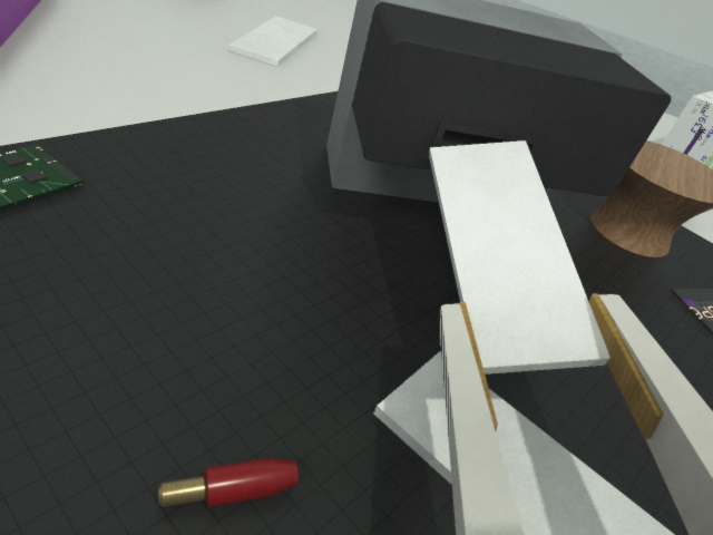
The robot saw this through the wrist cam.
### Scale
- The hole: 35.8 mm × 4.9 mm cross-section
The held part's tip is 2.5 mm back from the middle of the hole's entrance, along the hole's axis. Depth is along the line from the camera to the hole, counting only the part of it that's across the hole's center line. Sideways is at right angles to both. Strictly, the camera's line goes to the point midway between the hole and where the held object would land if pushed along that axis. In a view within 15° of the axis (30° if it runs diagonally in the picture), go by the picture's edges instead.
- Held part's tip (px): (476, 148)
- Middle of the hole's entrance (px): (487, 143)
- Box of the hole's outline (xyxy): [441, 130, 533, 156]
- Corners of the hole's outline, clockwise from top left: (445, 130), (533, 145), (528, 156), (441, 142)
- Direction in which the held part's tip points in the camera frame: [-0.06, -0.79, 0.61]
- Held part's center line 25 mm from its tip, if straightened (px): (497, 185)
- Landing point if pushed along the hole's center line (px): (474, 145)
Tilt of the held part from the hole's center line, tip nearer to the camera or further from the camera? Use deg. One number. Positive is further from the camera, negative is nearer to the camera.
-8
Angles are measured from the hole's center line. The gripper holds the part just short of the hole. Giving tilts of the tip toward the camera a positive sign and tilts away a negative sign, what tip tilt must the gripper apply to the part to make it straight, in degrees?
-8°
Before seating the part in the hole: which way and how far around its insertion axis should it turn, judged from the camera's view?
clockwise 16°
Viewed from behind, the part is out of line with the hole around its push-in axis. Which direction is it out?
Counterclockwise
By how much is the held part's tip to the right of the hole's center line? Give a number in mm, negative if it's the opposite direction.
-4
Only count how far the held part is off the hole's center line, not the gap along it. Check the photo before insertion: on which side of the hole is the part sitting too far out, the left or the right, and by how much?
The left, 4 mm
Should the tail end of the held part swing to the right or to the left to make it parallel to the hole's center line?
Right
